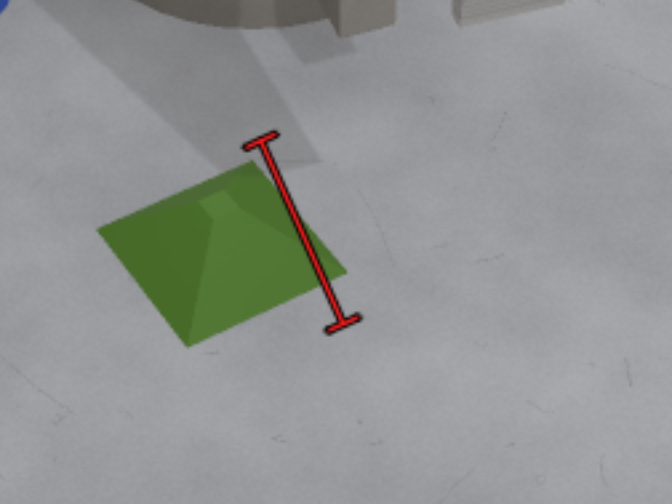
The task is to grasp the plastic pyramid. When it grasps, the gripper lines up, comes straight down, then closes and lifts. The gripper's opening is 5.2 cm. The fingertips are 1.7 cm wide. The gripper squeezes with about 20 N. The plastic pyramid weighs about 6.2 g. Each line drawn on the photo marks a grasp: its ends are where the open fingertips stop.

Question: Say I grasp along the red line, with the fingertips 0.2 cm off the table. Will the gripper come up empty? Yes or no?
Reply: Yes
